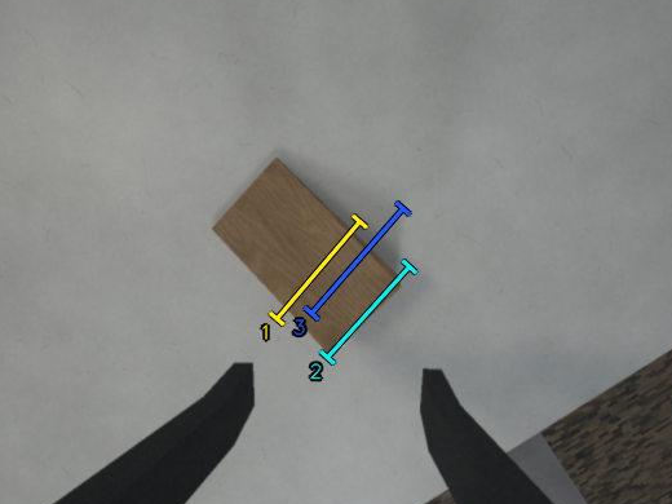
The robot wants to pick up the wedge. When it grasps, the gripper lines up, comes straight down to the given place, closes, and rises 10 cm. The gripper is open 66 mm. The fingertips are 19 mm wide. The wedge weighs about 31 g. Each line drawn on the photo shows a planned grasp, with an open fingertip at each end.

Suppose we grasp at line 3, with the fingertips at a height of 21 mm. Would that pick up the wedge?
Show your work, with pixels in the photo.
Open fingertips: [311, 313] and [403, 208]
Way in: clear.
Between the pads: nothing. They close 3 mm short of it.
Answer: No
